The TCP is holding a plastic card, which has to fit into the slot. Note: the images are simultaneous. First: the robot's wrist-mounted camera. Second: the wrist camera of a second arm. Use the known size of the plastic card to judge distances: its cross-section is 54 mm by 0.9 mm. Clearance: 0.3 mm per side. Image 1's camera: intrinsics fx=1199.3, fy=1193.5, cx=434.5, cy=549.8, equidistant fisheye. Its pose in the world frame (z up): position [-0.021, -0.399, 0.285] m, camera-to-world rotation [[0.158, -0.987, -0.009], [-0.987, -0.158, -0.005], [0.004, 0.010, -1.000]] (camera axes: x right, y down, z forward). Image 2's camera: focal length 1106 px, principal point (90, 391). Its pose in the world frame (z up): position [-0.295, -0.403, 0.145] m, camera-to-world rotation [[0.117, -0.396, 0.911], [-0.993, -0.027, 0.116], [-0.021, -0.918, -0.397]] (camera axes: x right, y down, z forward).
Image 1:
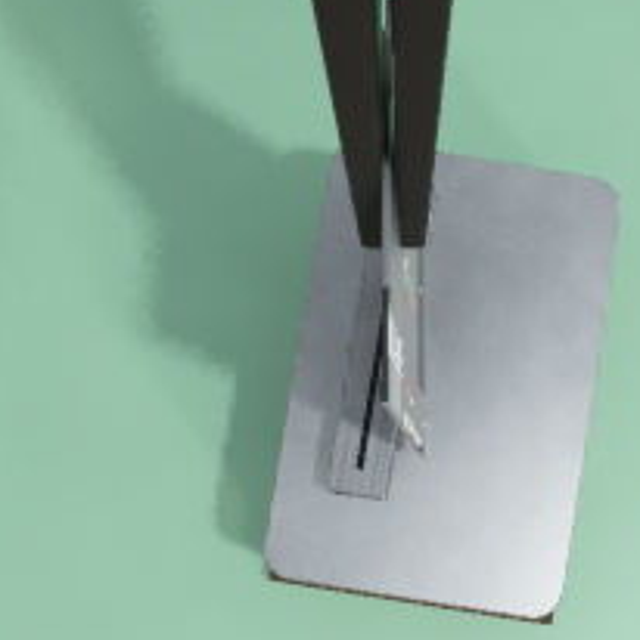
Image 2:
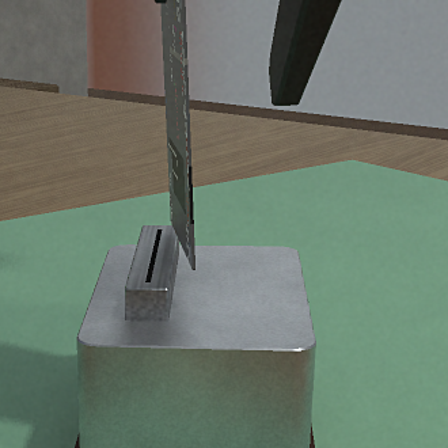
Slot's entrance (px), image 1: (382, 332)
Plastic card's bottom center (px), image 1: (424, 321)
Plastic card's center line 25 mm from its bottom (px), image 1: (416, 293)
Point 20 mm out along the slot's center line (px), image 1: (377, 313)
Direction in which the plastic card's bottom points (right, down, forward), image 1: [0.05, 0.01, 1.00]
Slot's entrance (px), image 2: (154, 254)
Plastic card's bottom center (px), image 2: (182, 244)
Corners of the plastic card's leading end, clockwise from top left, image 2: (171, 223), (174, 223), (195, 268), (191, 269)
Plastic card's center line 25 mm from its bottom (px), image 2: (178, 159)
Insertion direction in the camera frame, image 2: [0.02, 0.92, 0.40]
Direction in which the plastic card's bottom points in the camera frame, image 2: [0.07, 0.92, 0.38]
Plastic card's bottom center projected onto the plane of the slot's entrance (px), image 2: (182, 251)
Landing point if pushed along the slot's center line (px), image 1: (425, 323)
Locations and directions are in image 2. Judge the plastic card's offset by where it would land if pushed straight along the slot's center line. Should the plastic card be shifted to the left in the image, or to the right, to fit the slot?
It should be shifted to the left.
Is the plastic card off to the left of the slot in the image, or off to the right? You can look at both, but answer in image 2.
It's off to the right.
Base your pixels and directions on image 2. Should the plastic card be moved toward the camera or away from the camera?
toward the camera
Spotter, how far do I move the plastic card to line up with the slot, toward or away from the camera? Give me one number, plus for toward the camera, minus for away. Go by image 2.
+2.7 mm
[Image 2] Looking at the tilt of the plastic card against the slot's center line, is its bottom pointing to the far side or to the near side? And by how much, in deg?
0.6° to the near side
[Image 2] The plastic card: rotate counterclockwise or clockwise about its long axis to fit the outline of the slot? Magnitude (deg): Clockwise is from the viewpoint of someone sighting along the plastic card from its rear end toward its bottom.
9.1° clockwise
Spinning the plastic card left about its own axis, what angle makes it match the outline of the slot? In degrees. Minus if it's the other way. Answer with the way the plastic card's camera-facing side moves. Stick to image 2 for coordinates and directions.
9.1
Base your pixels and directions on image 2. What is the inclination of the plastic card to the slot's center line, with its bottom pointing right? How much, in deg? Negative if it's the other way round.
3.0
